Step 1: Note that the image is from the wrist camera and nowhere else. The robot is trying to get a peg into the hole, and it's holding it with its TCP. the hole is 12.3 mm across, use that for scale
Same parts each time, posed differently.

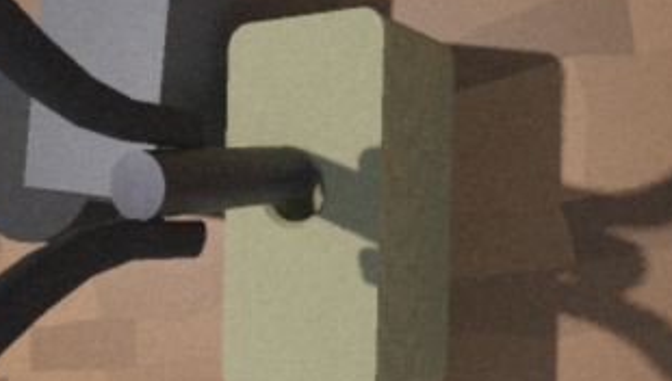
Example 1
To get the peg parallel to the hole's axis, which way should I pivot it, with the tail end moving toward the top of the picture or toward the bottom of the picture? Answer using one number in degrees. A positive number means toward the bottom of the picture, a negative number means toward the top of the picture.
-5
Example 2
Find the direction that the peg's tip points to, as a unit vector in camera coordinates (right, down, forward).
[0.62, -0.08, 0.78]

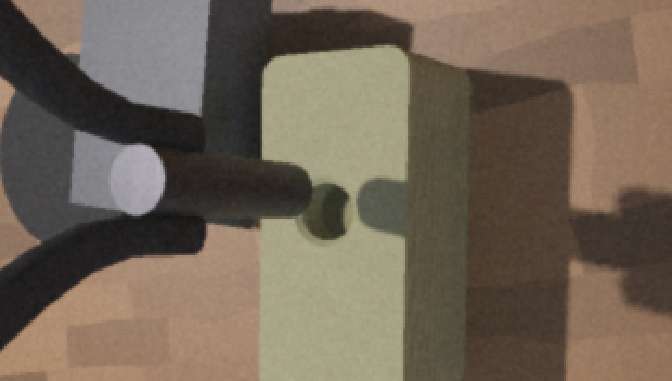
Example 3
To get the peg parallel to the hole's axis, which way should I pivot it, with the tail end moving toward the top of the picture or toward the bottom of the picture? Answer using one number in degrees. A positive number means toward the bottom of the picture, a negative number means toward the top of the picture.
2
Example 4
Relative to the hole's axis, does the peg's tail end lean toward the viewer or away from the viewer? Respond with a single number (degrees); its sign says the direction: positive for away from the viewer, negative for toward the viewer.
0
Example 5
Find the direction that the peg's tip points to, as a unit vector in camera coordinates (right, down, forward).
[0.62, 0.01, 0.79]

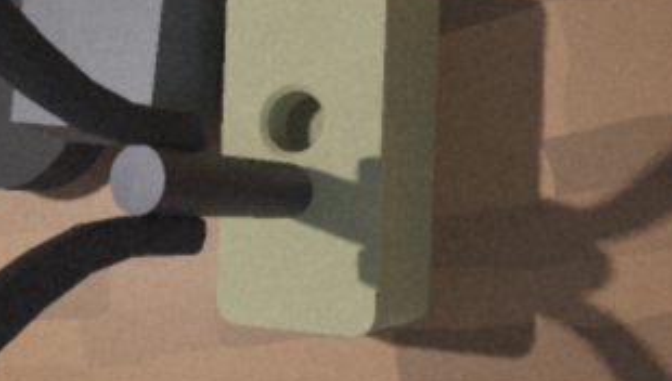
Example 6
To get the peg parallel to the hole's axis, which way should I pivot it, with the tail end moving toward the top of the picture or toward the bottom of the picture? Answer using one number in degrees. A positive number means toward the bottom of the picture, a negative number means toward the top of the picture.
-1
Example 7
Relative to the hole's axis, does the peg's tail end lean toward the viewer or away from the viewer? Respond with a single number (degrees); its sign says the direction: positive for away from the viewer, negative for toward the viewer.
6
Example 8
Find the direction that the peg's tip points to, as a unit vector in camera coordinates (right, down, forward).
[0.62, 0.01, 0.79]

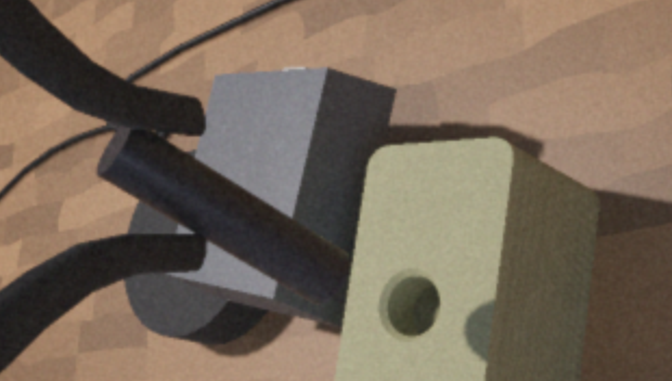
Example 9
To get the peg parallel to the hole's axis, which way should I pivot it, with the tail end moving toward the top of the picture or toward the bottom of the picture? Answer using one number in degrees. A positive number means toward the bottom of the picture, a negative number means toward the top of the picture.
13
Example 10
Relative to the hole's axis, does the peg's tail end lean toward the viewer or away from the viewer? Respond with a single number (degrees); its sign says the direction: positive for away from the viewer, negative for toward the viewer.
20
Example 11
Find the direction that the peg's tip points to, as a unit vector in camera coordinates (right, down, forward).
[0.82, 0.48, 0.30]

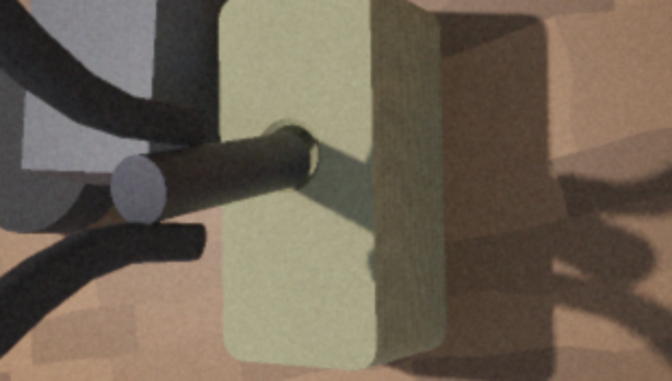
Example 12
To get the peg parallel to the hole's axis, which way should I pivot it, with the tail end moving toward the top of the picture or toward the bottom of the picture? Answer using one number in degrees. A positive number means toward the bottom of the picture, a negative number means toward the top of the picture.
-9
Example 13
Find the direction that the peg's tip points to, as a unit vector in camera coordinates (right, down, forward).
[0.61, -0.15, 0.78]
